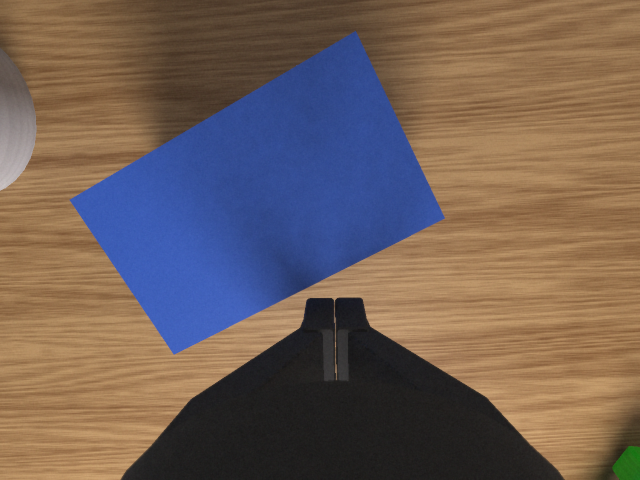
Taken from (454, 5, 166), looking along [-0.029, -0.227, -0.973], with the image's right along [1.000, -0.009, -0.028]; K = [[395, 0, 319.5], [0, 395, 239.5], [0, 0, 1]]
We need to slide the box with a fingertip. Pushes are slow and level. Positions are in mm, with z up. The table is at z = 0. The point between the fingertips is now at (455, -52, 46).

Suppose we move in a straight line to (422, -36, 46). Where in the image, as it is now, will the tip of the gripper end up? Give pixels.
(231, 279)

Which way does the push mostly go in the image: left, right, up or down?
left

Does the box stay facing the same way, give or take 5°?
No.
